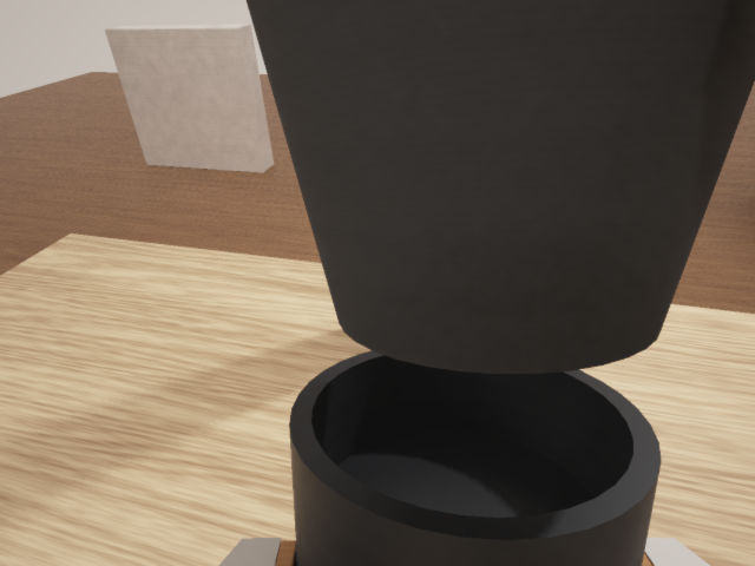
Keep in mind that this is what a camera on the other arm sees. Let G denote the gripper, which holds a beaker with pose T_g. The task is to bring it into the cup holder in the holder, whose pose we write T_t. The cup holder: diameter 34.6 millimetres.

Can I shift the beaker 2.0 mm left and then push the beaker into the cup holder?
Not yet. Swing the beaker's rear end 3° right, pivoting on its leading end. Then make that move, and push it straight in.
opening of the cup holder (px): (464, 408)
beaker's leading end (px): (489, 308)
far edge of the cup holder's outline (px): (470, 349)
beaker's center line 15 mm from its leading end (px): (491, 160)
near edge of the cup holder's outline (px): (454, 513)
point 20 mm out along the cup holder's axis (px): (474, 234)
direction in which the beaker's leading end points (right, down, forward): [0.04, 0.96, 0.27]
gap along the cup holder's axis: 12.3 mm
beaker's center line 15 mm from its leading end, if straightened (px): (498, 160)
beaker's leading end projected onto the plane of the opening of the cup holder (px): (482, 413)
